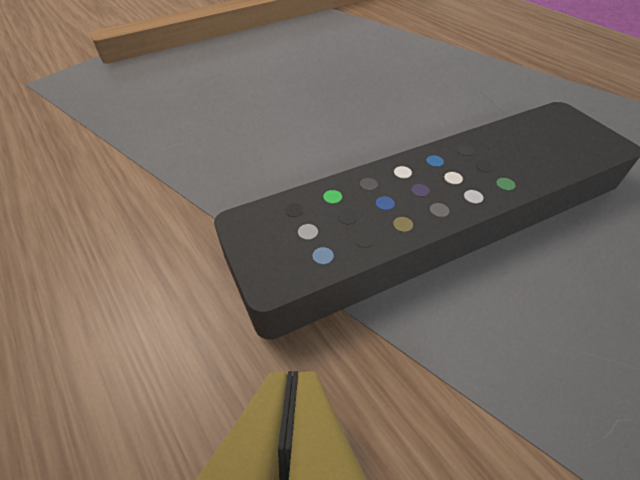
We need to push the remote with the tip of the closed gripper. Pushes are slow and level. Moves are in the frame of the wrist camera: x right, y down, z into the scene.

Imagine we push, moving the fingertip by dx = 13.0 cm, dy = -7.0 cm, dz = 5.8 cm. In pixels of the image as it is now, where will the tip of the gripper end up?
(610, 176)

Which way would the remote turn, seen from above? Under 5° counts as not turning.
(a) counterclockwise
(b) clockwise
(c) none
c
